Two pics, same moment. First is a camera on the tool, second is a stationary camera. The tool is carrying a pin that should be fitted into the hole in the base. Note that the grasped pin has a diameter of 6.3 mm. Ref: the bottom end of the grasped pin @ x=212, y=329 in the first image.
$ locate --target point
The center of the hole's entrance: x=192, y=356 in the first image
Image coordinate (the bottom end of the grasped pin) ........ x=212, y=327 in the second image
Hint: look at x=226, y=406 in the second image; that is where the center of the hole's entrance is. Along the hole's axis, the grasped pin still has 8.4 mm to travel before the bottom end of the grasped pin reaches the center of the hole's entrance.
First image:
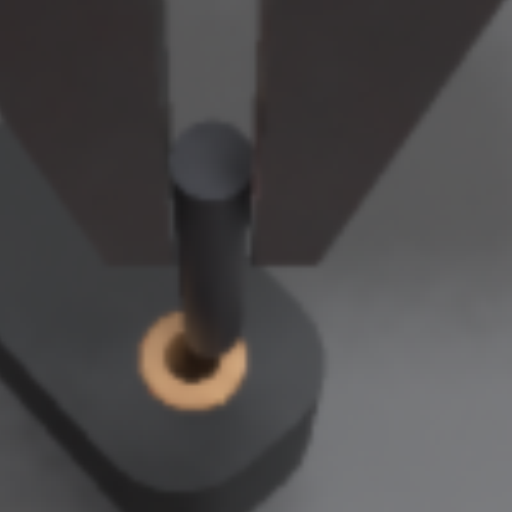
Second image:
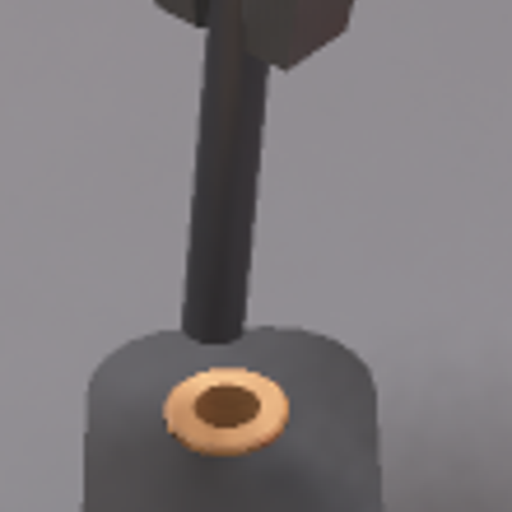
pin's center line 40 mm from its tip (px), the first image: x=212, y=168
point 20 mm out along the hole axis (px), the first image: x=189, y=275
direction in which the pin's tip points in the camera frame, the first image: [0.00, 0.18, 0.98]
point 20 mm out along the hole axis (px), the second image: x=225, y=244
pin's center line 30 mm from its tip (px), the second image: x=237, y=60
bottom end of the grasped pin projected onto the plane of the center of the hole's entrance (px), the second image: x=213, y=393
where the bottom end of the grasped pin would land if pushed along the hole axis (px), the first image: x=212, y=361
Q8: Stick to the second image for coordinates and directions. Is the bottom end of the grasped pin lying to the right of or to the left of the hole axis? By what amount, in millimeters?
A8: left, 1 mm
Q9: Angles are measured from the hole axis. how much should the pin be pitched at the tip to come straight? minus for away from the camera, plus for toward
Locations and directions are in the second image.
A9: -5°
